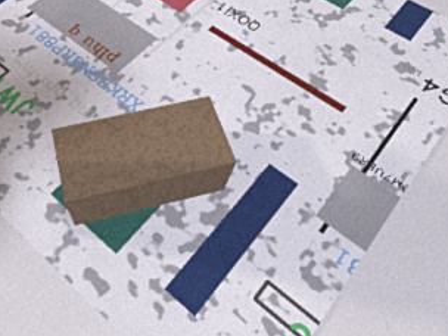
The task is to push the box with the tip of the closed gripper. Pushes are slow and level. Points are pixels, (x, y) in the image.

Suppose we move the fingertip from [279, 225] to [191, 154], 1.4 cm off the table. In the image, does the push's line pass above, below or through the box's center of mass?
Above it

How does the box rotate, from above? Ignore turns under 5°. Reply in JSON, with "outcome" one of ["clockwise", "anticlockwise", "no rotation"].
{"outcome": "anticlockwise"}
